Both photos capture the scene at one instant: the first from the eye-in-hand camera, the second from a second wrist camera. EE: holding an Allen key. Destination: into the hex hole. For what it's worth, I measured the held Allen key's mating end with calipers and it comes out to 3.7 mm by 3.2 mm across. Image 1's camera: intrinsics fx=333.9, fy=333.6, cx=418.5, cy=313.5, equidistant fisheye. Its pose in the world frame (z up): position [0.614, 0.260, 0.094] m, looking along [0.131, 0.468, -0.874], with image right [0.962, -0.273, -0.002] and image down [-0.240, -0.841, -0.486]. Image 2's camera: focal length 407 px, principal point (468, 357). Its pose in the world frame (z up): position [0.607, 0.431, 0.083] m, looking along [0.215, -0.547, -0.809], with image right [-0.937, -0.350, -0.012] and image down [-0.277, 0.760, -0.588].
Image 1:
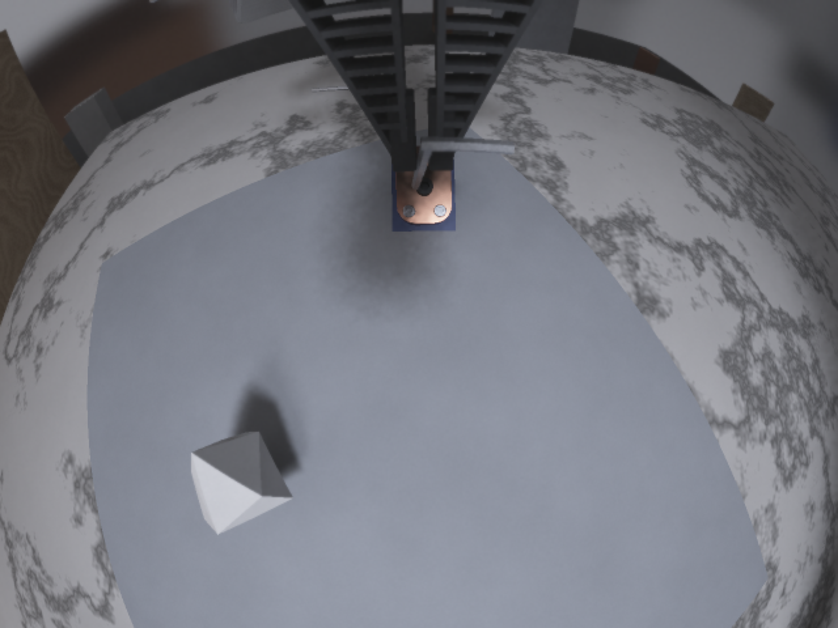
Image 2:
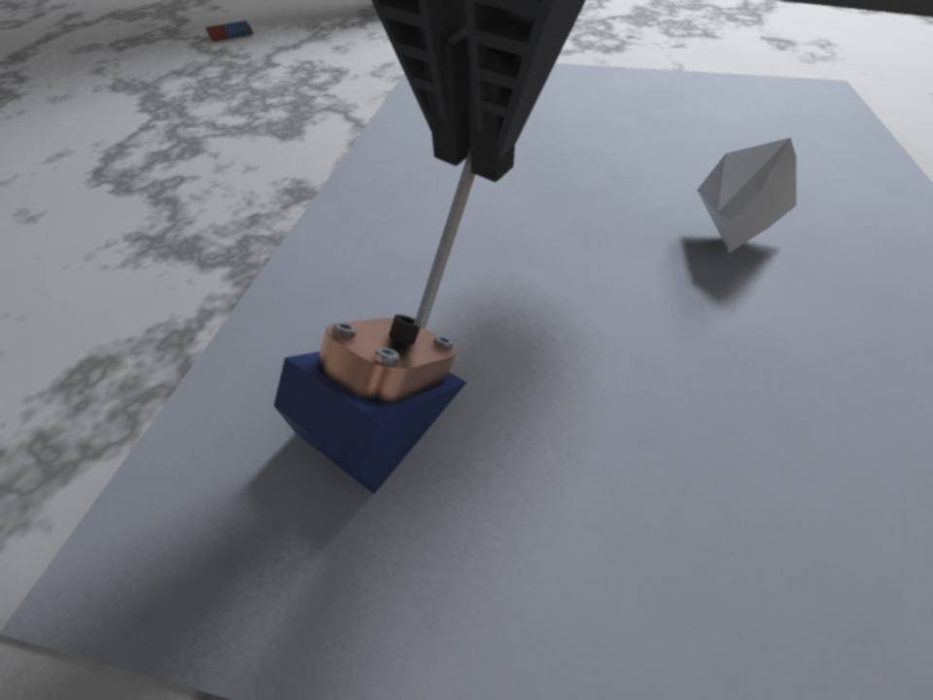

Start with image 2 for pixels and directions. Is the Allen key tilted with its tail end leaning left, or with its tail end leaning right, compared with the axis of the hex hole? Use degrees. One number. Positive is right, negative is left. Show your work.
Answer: Tip at (419, 325)
30 mm back along its center line: (456, 211)
If it were straight, that would be at (459, 212)
The difference has a component of 2.8 px left
At about 4.21 px/mm, that's 2.8 / 4.21 = 0.7 mm
Its tail end leans asin(0.7 / 30) = 1° that way, so its tip points right
Final answer: -1
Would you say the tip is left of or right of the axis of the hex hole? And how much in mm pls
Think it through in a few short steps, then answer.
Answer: Tip at (419, 325), hex hole at (408, 320)
Gap along the axis ≈ 0.2 mm
Pushed straight in, it lands at (419, 326)
Its miss has a component of 13.0 px right
Scale that way ≈ 3.83 px/mm
Offset = 13.0 / 3.83 = 3.4 mm
Final answer: Right, 3.4 mm
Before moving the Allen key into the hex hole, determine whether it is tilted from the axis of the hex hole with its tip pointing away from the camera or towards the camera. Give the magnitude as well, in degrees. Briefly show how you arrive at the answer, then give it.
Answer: If it were straight, the Allen key would be seen about 73° from end-on
It's seen about 76° from end-on
Its tail end leans 76 - 73 = 3° away from the camera, so its tip points towards the camera
Final answer: Towards, 3°
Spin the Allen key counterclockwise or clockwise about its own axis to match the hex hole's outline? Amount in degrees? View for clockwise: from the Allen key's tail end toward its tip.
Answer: Hard to tell from this view: probably between 19° clockwise and 14° counterclockwise. I'd look again from closer, or from another side.
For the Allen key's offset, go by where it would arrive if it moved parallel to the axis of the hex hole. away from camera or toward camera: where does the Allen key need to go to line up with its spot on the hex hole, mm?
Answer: away from camera, 2.0 mm
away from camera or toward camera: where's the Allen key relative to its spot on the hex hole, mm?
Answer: toward camera, 2.0 mm
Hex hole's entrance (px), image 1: (424, 185)
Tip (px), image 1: (415, 185)
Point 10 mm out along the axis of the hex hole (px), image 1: (425, 180)
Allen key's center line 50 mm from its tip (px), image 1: (424, 156)
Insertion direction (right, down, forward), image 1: [-0.01, -0.17, 0.98]
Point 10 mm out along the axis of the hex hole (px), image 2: (419, 285)
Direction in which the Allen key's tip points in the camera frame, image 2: [-0.33, 0.90, 0.28]
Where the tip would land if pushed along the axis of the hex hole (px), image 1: (415, 186)
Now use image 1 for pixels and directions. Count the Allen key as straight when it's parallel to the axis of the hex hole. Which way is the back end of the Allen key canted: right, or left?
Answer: It's canted right.
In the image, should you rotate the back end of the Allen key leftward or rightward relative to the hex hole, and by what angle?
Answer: Leftward, 3°
